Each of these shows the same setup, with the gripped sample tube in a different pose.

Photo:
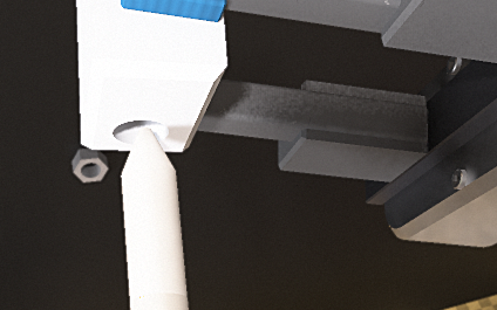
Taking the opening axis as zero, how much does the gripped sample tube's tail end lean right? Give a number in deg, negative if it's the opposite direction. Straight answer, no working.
2

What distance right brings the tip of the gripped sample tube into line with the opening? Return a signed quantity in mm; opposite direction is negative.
-1

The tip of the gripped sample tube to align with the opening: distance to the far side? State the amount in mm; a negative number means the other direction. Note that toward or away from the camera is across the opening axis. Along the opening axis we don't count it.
1

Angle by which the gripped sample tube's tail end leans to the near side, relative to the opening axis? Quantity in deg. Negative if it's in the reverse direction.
5

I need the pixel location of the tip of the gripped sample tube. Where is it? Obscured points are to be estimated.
(145, 131)

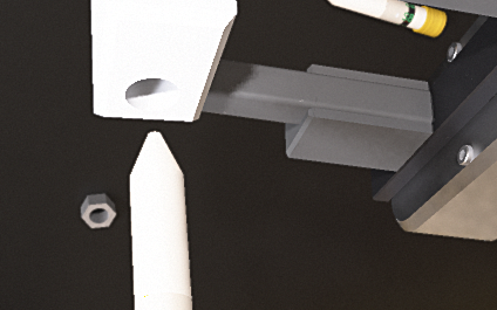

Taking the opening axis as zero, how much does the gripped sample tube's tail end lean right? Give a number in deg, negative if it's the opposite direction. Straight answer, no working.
0

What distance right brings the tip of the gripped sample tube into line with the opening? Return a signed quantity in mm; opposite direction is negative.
0

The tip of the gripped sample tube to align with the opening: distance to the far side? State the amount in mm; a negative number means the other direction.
0

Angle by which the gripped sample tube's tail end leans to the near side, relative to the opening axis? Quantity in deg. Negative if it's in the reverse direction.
0

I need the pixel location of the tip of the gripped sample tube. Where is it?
(154, 135)

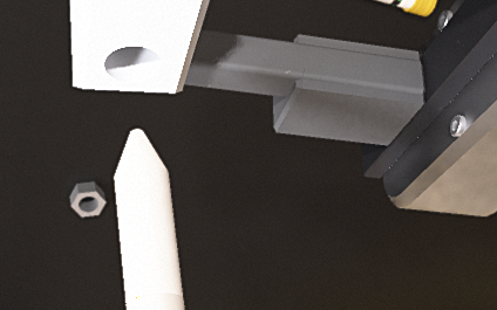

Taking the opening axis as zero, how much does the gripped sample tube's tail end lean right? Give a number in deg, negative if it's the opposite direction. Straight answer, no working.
2

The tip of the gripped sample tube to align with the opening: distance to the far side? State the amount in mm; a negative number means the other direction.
-5

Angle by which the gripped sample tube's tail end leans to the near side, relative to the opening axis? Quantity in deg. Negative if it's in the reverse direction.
-1

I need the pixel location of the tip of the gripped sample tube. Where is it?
(136, 132)

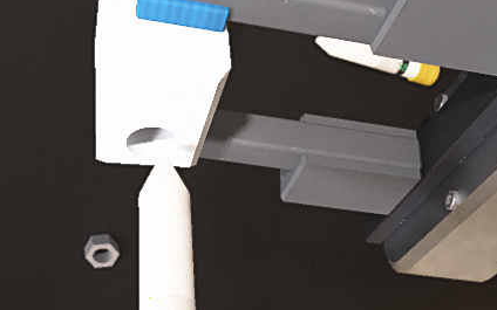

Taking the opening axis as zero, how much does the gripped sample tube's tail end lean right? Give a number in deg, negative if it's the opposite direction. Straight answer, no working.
-1

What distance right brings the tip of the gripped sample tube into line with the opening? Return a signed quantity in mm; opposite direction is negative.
-3

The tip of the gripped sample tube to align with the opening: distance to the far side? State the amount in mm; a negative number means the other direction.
0

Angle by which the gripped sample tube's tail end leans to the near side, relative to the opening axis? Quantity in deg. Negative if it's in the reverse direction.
7

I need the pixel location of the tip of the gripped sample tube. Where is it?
(163, 161)

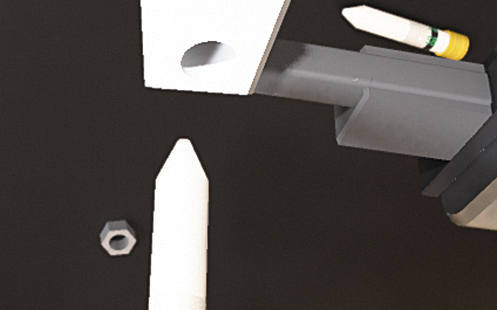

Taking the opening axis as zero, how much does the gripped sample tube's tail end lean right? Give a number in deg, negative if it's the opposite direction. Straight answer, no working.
-5

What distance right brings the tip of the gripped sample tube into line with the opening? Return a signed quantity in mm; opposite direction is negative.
7

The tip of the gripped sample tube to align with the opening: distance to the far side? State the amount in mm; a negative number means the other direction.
-12

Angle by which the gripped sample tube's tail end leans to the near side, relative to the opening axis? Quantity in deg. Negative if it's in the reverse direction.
-1

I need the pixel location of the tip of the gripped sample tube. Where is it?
(183, 142)

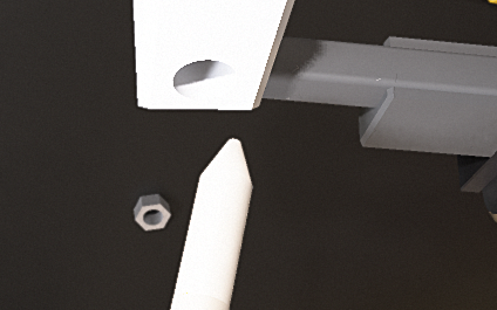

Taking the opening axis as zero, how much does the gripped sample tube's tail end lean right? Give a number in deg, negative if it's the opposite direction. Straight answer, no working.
-15

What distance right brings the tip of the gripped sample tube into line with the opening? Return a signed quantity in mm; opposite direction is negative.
-5

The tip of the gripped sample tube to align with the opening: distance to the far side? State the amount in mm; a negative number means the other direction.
-22

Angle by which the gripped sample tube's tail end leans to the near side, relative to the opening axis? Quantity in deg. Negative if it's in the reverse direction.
3

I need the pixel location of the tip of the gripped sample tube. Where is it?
(234, 142)

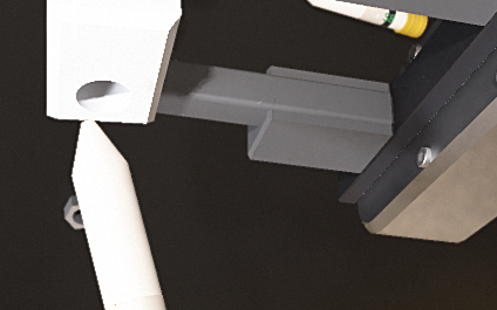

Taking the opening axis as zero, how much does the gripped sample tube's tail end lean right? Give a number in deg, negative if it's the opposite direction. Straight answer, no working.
12

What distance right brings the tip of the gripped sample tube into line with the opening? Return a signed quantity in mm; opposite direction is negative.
3

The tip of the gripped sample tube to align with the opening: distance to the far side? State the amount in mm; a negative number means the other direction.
9

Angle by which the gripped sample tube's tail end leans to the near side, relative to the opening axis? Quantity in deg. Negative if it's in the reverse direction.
-8

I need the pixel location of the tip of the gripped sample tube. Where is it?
(88, 123)

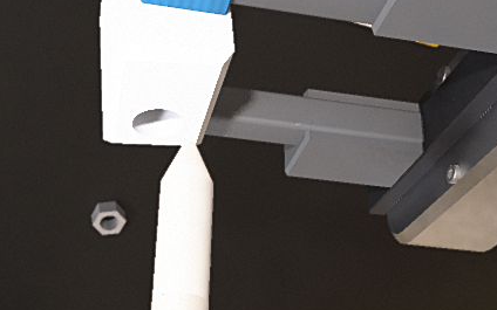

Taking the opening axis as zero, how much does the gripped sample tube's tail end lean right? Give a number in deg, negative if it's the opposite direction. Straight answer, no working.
-6

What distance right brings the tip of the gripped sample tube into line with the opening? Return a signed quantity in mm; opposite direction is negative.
-7

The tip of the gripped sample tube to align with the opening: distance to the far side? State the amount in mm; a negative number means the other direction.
8

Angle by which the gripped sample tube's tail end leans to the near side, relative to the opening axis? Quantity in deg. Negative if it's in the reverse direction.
4

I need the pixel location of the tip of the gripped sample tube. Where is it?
(189, 145)
